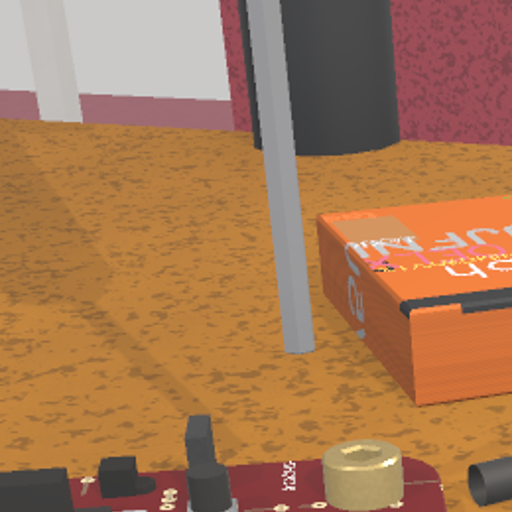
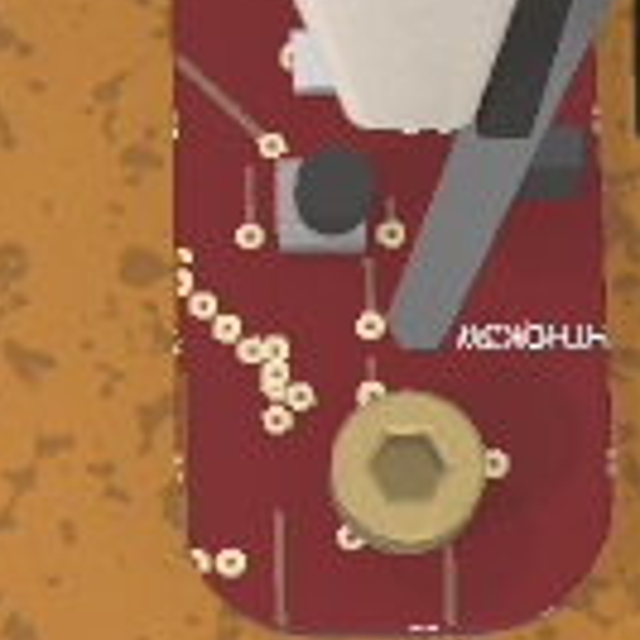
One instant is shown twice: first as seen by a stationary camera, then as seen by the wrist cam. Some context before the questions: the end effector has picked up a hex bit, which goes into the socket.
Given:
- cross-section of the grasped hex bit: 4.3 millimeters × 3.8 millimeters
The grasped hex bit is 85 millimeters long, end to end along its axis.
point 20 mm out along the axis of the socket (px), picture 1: [348, 309]
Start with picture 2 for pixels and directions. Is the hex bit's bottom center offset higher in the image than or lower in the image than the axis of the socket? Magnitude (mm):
6.6 mm higher
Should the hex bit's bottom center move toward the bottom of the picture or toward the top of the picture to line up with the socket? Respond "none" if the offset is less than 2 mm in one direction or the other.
down
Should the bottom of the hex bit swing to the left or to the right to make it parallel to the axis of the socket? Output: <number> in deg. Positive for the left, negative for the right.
-3
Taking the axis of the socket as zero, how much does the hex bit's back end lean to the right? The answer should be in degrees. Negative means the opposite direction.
3
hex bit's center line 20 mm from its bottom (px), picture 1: [283, 194]
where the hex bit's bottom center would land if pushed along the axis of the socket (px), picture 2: [407, 370]
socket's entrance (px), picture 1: [361, 453]
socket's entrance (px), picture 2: [409, 464]
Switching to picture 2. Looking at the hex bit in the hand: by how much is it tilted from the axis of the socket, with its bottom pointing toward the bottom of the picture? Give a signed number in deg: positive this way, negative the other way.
0
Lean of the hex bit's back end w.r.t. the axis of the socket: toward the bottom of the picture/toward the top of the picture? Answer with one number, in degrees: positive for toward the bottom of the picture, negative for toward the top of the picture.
0
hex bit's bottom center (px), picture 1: [300, 350]
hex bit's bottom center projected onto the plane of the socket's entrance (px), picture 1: [311, 456]
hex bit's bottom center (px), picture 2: [418, 321]
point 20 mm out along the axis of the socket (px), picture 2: [424, 406]
